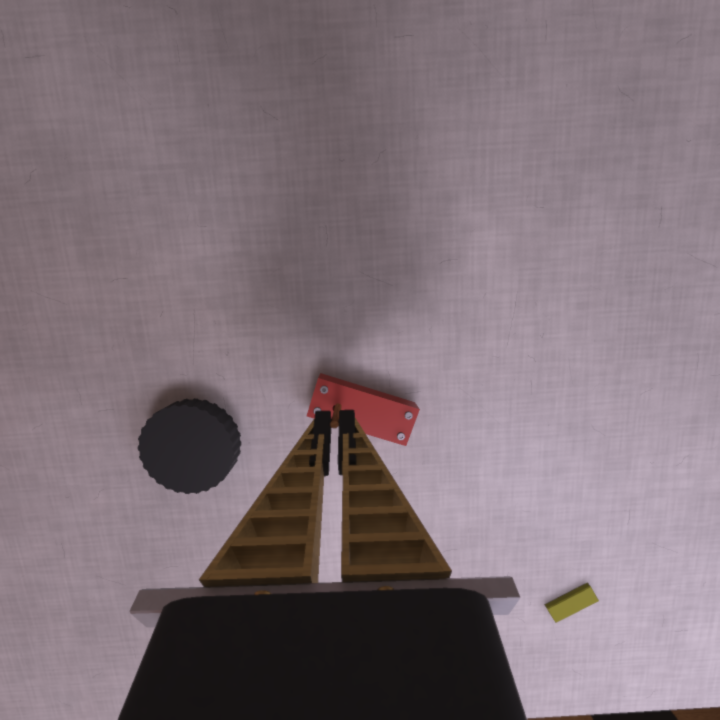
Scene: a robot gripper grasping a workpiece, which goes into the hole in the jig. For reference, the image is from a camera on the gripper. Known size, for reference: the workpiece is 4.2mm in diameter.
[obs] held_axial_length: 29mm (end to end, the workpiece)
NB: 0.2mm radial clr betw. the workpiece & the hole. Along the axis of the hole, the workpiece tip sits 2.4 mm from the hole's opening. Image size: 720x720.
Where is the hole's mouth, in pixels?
x=336, y=408
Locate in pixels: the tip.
x=338, y=406
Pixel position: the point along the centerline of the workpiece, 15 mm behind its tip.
x=336, y=415
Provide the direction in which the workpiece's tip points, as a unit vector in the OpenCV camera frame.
[0.01, -0.15, 0.99]
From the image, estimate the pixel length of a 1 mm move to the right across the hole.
1.7
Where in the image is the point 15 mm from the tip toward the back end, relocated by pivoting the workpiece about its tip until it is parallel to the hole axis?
x=337, y=415
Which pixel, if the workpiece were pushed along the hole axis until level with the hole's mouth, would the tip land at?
x=338, y=405
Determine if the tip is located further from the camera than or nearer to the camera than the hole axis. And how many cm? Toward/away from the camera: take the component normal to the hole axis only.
0.21 cm nearer
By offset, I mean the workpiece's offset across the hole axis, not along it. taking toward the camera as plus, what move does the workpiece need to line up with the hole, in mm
-2.1 mm
